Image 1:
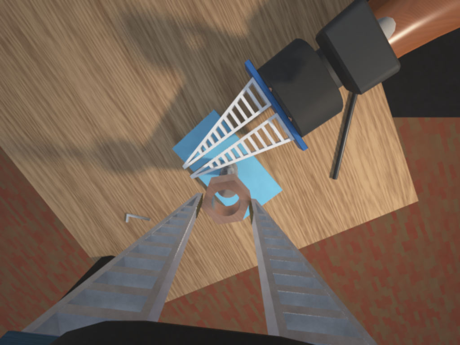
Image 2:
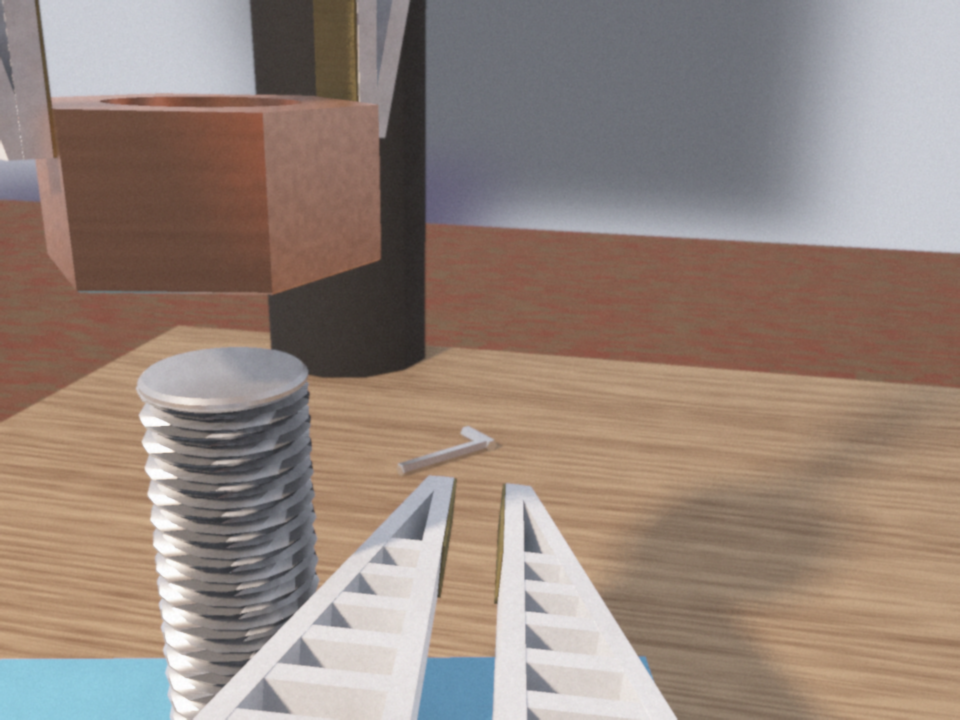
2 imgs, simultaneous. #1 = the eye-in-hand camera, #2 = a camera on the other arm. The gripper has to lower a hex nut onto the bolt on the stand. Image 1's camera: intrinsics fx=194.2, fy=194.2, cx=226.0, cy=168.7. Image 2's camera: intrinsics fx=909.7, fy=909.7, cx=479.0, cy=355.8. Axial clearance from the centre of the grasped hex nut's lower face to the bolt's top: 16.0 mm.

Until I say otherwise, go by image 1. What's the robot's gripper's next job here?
It's lined up and straight, so slide it straight on.
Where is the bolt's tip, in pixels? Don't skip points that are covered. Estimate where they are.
(227, 187)
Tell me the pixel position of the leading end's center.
(226, 194)
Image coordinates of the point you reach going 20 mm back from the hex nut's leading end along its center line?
(225, 202)
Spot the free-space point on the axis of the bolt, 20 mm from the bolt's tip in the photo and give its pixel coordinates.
(226, 195)
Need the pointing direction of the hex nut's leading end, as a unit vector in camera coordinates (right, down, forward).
[0.04, -0.26, 0.97]
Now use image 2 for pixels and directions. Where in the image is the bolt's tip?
(224, 370)
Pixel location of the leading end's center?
(215, 258)
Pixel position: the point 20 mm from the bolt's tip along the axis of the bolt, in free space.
(213, 229)
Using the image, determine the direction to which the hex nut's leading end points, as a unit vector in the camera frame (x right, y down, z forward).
[-0.02, 0.95, 0.32]
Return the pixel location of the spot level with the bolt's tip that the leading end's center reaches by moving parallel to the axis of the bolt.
(223, 370)
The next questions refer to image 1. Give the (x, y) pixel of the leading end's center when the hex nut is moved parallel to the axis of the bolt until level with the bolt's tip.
(227, 188)
